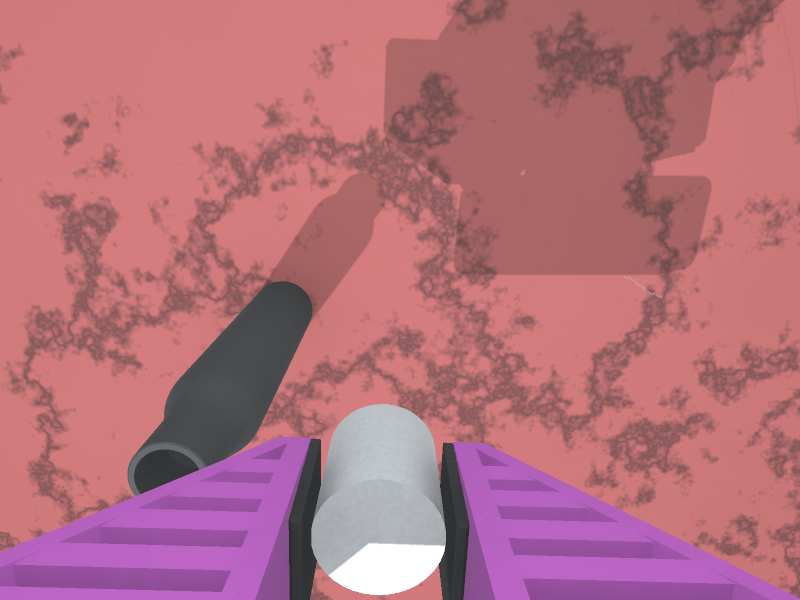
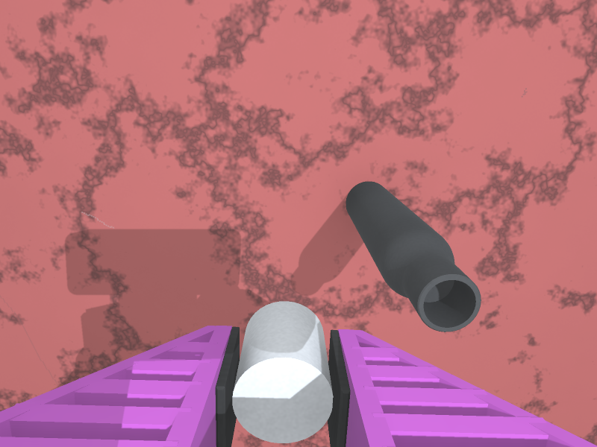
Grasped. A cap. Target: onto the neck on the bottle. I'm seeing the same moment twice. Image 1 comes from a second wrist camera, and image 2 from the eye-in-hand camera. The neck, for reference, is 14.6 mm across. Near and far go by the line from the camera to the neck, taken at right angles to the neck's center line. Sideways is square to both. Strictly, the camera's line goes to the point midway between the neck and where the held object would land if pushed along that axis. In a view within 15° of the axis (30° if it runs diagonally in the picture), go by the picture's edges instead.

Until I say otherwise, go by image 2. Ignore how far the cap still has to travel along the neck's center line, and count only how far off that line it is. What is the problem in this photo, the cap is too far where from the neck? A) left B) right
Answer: A

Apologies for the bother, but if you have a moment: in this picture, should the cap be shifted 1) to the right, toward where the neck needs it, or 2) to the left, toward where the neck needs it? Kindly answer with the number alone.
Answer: 1

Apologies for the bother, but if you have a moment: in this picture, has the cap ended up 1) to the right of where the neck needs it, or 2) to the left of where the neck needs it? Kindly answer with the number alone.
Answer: 2
